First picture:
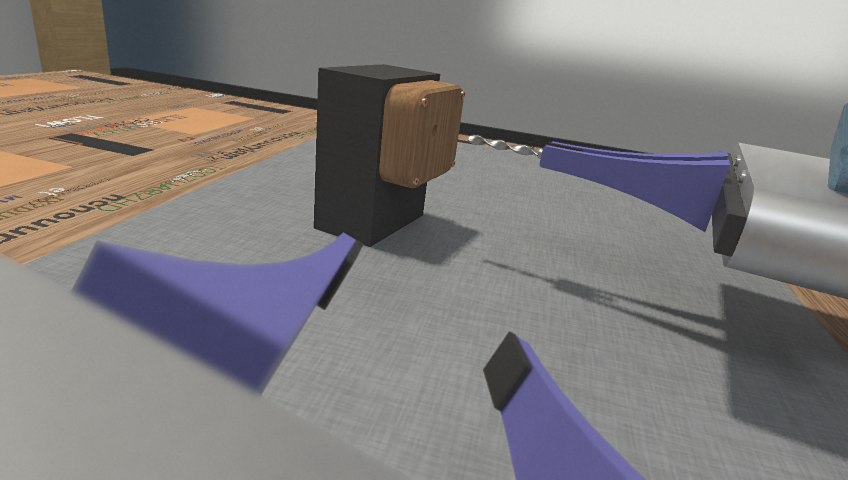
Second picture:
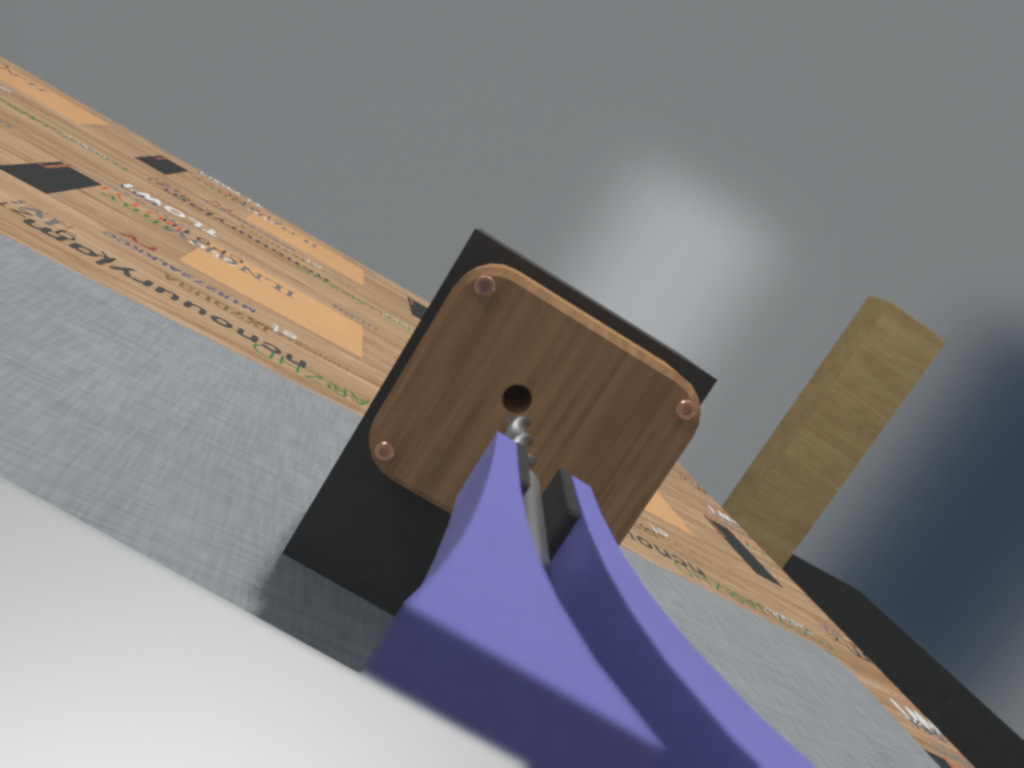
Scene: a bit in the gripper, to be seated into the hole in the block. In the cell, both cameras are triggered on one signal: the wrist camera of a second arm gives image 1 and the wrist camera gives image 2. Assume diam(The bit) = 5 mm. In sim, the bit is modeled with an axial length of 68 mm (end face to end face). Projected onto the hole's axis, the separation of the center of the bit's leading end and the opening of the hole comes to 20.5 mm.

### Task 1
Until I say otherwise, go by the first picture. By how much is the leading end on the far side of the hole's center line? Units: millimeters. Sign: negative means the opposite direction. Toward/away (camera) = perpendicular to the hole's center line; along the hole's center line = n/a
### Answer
-0.1
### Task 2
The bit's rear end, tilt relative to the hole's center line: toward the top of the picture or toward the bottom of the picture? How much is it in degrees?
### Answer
0.1° up
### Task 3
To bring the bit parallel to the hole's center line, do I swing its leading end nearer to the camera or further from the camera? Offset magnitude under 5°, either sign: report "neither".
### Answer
neither
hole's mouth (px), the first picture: (435, 131)
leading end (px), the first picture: (469, 138)
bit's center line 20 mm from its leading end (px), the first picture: (505, 146)
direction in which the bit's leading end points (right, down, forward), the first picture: [-0.88, -0.28, 0.38]
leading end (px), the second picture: (517, 422)
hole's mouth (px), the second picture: (517, 399)
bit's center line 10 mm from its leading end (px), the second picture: (518, 435)
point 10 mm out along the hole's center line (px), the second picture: (517, 410)
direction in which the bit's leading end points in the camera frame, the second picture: [0.00, -0.19, 0.98]
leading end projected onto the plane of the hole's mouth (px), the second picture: (516, 399)
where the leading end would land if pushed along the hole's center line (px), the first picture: (435, 131)
